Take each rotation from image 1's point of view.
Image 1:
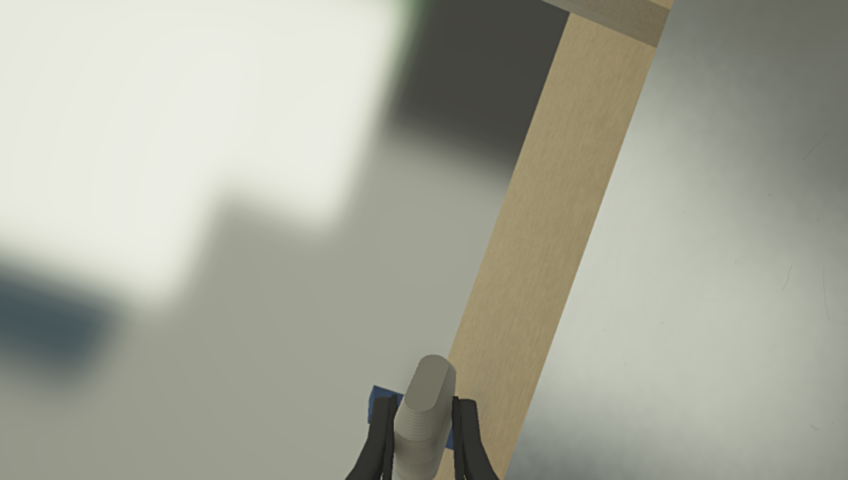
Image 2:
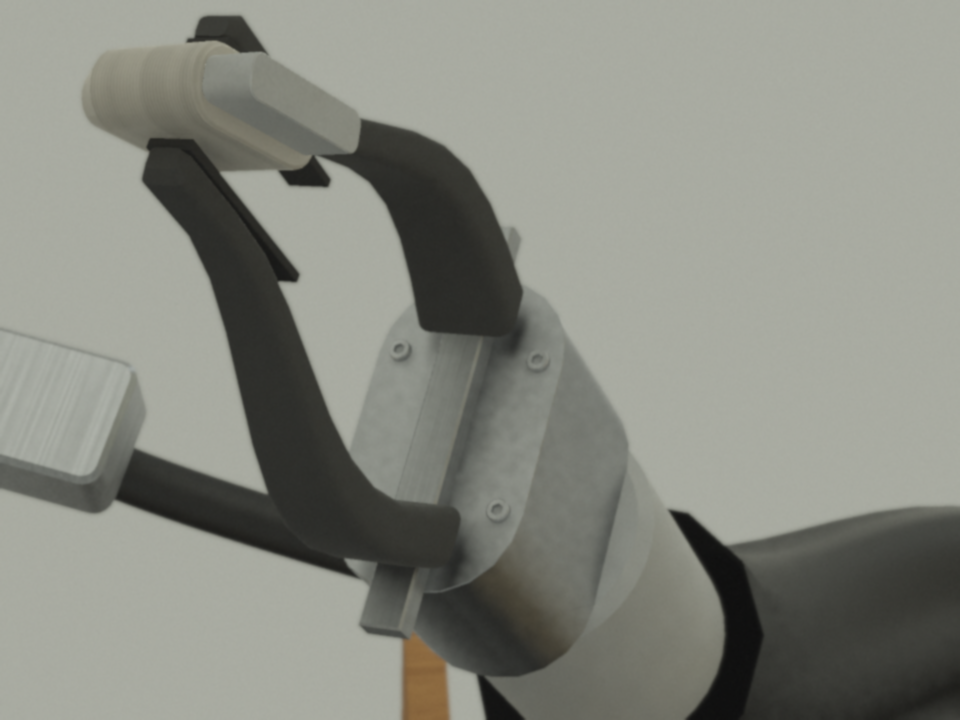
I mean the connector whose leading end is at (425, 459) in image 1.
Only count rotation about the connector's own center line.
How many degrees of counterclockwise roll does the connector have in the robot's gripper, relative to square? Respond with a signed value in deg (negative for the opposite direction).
-15
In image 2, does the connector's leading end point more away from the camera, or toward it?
toward
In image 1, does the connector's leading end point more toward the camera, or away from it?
away
